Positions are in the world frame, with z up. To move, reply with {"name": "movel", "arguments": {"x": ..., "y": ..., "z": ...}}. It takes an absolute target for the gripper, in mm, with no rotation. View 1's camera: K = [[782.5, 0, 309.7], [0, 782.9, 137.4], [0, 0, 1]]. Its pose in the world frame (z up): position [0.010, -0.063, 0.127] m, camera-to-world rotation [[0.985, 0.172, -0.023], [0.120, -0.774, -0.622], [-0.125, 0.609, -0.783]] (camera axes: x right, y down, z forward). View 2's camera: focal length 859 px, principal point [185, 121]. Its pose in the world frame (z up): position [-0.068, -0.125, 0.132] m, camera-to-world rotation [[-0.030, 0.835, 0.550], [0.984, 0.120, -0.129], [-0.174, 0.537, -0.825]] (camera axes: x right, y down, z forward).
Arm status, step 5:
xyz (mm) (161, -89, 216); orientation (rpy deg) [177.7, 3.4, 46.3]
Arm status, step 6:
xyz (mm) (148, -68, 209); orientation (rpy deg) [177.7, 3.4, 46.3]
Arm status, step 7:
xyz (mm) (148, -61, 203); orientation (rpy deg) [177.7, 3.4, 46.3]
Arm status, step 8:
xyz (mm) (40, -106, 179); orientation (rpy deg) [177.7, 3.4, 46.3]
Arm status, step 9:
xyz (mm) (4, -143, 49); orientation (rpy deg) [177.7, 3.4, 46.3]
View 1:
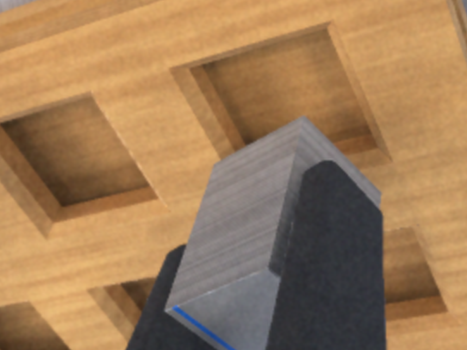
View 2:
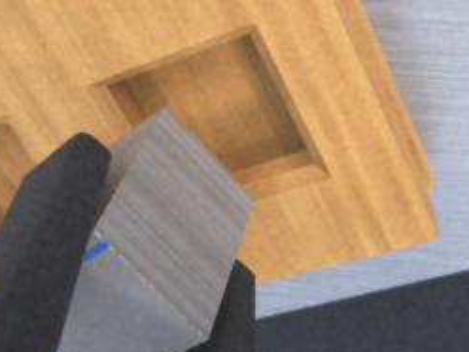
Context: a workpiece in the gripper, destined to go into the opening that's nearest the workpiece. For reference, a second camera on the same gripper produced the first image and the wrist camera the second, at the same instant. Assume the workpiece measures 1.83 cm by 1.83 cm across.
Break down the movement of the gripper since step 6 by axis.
(-144, -75, -160)

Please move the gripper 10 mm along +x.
{"name": "movel", "arguments": {"x": 14, "y": -143, "z": 49}}

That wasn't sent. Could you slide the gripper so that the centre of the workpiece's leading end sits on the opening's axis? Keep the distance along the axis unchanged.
{"name": "movel", "arguments": {"x": 0, "y": -138, "z": 49}}
